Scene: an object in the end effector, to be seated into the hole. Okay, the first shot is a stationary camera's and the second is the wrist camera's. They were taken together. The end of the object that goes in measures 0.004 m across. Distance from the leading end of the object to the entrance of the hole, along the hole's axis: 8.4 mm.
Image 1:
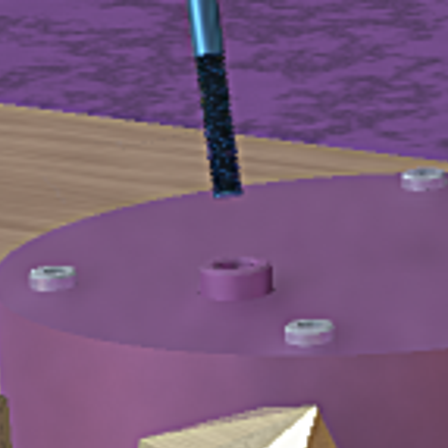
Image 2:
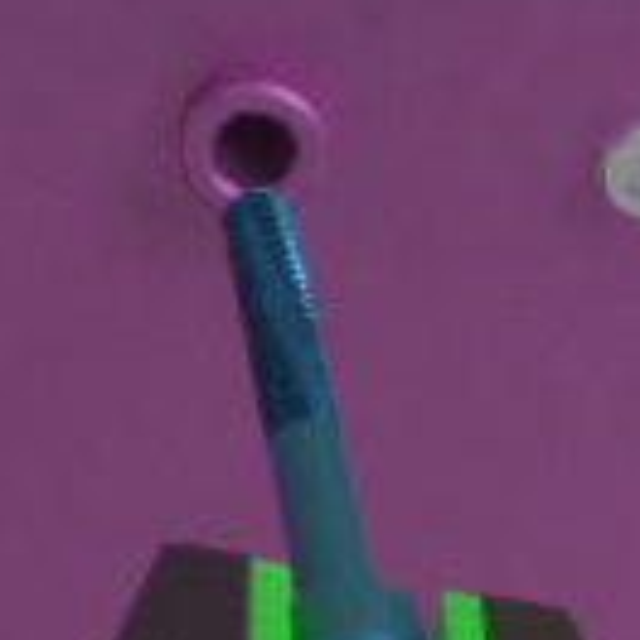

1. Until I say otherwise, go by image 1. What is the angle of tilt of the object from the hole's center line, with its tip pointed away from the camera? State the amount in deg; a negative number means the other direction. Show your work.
If it were straight, the object would be seen about 77° from end-on
It's seen about 97° from end-on
Its rear end leans 97 - 77 = 20° further from the camera, so its tip points nearer to the camera
Final answer: -20
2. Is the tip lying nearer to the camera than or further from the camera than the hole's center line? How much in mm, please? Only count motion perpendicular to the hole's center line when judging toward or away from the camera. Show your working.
Image 1: tip at (228, 196), hole at (234, 263)
Image 2: tip at (254, 212), hole at (253, 155)
Let g be the gap along the axis, d the offset away from image 1's camera, and s the offset to the right in image 1
s ≈ -0.2 mm
In image 1 it looks 8.1 mm out along the axis: 0.97 g + 0.24 d = 8.1
In image 2 it looks 3.2 mm out along the axis: 0.41 g + 0.87 d + 0.26 s = 3.2
Solving: g = 8.4 mm, d = -0.2 mm
Final answer: Nearer, 0.2 mm
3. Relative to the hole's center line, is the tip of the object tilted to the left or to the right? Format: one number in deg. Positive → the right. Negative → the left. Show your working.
Tip at (228, 196)
20 mm back along its center line: (206, 33)
If it were straight, that would be at (216, 34)
The difference has a component of 10.3 px to the left
At about 8.31 px/mm, that's 10.3 / 8.31 = 1.2 mm
Its rear end leans asin(1.2 / 20) = 3° that way, so its tip points to the right
Final answer: 3
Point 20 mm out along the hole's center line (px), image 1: (223, 102)
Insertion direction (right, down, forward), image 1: [0.03, 0.94, 0.34]
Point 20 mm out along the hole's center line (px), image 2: (250, 313)
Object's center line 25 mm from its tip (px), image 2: (329, 563)
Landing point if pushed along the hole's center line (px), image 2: (255, 150)
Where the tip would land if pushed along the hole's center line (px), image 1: (233, 263)
